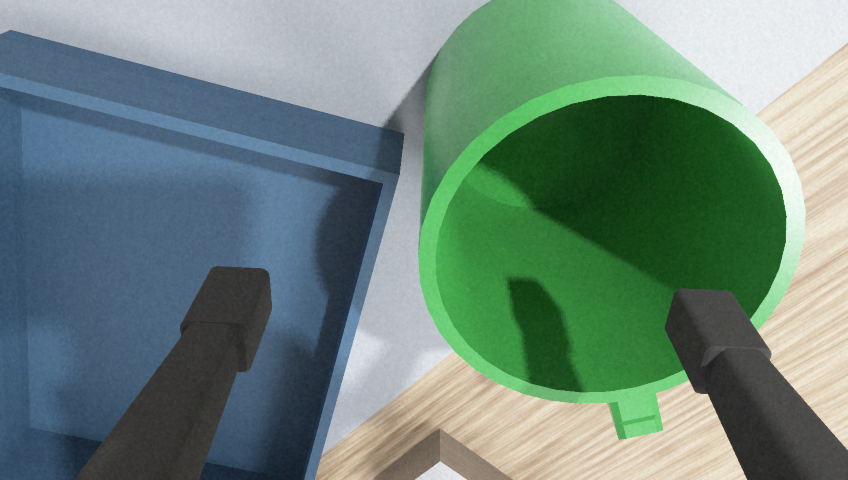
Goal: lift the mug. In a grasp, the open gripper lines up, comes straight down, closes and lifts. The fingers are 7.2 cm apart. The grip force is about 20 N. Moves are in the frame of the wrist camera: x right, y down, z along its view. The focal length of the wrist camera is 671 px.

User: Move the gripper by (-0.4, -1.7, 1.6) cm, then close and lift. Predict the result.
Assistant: It's held firmly, and lifts cleanly.

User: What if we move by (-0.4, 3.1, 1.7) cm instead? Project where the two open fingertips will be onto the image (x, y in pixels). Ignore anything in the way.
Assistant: (272, 436) and (621, 452)

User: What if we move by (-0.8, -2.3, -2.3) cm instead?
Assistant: (181, 145) and (671, 170)
